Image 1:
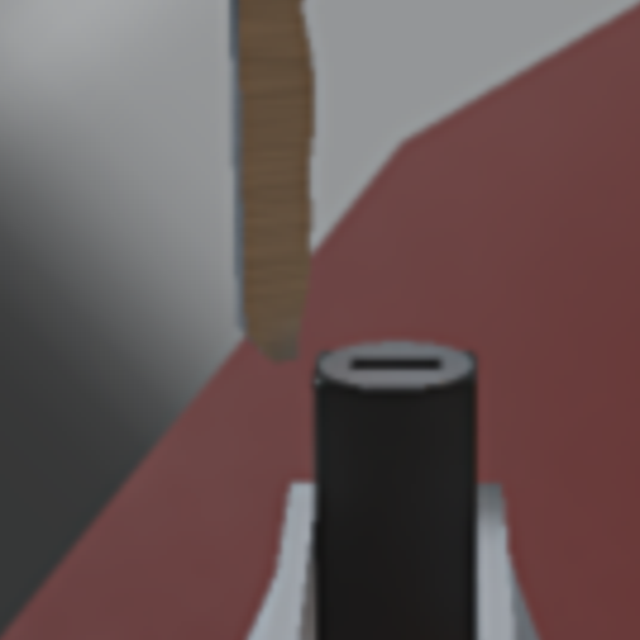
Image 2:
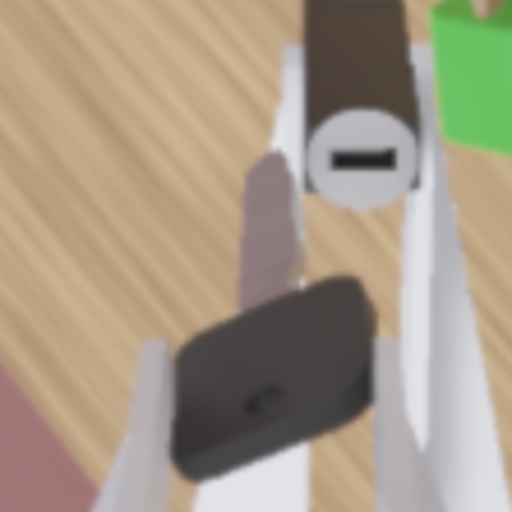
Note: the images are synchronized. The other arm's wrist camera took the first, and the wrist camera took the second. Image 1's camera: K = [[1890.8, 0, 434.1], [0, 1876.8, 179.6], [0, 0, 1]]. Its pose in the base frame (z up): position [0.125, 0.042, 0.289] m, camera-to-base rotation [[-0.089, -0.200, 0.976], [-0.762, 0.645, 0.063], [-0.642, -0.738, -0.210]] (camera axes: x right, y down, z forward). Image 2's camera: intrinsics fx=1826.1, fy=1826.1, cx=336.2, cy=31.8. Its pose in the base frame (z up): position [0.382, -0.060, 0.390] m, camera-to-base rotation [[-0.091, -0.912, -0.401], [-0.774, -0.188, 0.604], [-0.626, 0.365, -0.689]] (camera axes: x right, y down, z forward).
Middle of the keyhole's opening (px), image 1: (396, 364)
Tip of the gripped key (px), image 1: (280, 357)
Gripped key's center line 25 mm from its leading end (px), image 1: (275, 75)
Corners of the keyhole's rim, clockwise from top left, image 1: (351, 359), (441, 359), (441, 369), (349, 369)
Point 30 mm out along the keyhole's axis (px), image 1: (394, 21)
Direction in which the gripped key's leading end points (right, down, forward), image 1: [0.00, 0.98, 0.20]
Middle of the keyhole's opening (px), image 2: (362, 159)
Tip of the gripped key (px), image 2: (276, 157)
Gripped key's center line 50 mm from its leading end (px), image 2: (271, 409)
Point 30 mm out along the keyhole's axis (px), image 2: (372, 295)
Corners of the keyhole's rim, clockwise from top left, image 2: (328, 149), (396, 148), (396, 170), (328, 171)
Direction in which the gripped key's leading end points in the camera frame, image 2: [-0.02, -0.40, 0.92]
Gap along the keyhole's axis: 0.4 mm
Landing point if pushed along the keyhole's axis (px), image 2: (276, 156)
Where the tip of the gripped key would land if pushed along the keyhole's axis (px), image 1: (280, 362)
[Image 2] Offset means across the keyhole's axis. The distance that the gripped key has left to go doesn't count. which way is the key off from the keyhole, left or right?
left
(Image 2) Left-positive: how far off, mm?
10.0 mm
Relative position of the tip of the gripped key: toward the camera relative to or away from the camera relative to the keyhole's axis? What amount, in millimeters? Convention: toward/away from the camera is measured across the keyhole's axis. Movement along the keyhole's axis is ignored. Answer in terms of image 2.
Toward, 0.8 mm
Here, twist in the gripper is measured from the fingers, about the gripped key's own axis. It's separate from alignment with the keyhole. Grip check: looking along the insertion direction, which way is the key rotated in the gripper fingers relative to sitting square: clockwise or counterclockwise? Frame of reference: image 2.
Counterclockwise
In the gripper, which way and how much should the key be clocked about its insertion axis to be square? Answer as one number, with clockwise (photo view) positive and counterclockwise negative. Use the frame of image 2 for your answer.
25.4°
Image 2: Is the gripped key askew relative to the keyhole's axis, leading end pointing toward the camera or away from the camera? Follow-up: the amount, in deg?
0.0°
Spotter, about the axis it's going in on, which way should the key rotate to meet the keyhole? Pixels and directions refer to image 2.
Clockwise
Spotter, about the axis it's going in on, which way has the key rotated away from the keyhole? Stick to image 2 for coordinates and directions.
Counterclockwise
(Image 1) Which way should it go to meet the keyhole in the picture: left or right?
Right
